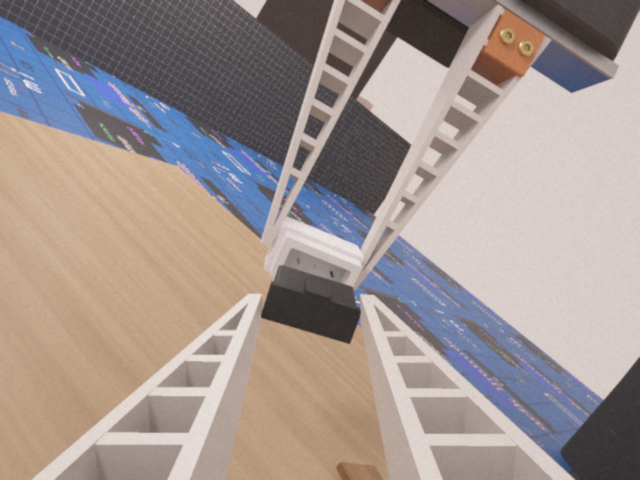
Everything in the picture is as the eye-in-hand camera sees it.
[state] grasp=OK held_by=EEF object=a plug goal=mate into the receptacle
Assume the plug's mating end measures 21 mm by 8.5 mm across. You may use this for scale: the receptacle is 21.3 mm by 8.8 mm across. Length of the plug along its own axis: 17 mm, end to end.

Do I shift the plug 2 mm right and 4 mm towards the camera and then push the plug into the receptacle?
Not yet. That move goes the wrong way. Swing the plug's back end 4.6 deg right, pivoting on its leading end. Twist it 6.1 deg clockwise, as seen from its back end. Shift the plug 2 mm right and 4 mm away from the camera. Then push it straight in.
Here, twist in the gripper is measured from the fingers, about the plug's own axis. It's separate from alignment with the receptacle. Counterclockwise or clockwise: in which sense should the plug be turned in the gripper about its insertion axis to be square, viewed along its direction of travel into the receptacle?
Counterclockwise
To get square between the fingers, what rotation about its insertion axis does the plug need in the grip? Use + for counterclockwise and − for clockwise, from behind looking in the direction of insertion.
17.2°
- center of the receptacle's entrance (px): (316, 271)
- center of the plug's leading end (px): (312, 289)
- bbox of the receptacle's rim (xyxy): [280, 247, 351, 295]
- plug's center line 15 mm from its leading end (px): (311, 311)
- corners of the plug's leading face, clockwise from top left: (279, 263), (354, 286), (344, 314), (270, 292)
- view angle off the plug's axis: 20.4 deg
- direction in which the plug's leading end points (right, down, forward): [0.00, -0.25, 0.97]
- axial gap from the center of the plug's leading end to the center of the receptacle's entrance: 27 mm
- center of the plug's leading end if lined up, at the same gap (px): (323, 302)
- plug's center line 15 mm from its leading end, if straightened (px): (316, 311)
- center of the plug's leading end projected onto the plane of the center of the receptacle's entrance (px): (306, 260)
